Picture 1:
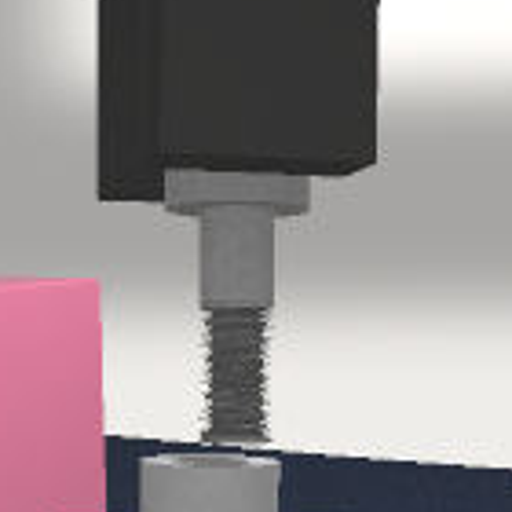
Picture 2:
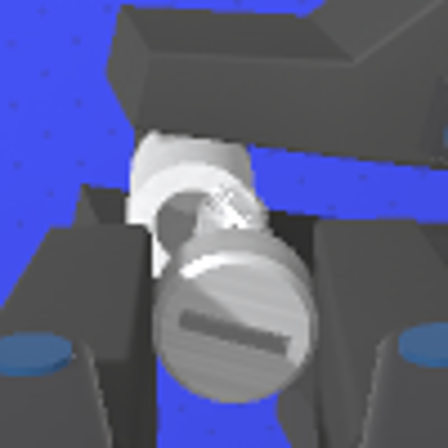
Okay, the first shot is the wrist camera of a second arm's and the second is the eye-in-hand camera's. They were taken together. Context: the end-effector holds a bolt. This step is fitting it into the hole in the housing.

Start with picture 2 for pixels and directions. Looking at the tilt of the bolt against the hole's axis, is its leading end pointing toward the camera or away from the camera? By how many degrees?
0 degrees

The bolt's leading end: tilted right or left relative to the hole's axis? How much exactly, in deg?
1 degree right

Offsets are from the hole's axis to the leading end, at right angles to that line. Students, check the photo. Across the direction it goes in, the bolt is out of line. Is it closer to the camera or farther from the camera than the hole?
Closer

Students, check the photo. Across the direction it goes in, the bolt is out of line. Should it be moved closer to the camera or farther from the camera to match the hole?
Farther

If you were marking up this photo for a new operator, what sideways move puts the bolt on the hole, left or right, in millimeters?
Left, 3.3 mm

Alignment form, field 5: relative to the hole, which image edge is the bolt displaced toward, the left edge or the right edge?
Right edge
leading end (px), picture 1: [235, 442]
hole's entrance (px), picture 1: [209, 460]
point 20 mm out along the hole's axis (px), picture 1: [213, 209]
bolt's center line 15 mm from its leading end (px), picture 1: [237, 248]
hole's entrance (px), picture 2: [192, 226]
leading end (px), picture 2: [232, 217]
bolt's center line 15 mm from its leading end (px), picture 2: [234, 285]
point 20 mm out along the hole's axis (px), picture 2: [194, 319]
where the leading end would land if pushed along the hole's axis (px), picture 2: [231, 211]
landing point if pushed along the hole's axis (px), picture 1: [235, 464]

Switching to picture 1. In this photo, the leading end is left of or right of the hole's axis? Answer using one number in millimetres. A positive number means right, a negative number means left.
2.0

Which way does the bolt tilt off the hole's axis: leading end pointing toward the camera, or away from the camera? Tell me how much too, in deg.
1 degree toward
